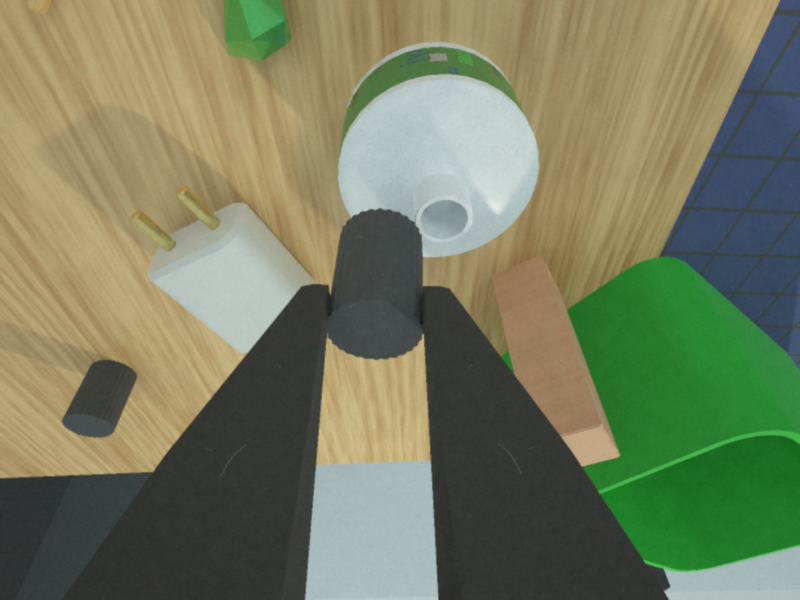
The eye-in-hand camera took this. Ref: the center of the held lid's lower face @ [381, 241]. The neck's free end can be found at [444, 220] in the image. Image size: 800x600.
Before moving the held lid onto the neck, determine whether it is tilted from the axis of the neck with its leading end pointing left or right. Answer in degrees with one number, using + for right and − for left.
3

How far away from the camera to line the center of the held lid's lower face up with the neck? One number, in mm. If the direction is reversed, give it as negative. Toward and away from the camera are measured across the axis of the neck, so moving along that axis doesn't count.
-3.4

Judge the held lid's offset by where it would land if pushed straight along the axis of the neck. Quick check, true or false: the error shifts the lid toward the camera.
False

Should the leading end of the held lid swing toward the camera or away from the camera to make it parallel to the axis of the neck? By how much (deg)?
Away, 2°
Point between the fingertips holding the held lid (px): [376, 291]
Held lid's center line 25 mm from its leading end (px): [375, 319]
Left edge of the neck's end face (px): [414, 222]
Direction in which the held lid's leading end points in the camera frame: [0.02, -0.75, 0.67]
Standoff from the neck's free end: 2.3 mm
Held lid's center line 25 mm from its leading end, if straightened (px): [381, 316]
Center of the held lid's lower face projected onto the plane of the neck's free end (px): [381, 235]
